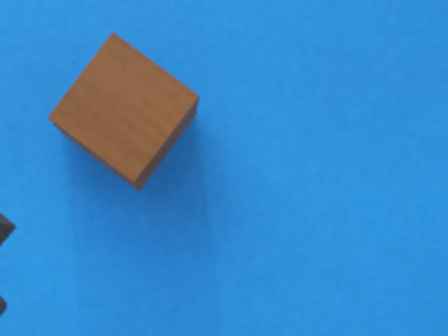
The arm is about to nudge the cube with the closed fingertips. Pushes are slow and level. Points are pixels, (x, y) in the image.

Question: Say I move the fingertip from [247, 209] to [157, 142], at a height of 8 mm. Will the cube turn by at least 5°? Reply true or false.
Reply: false
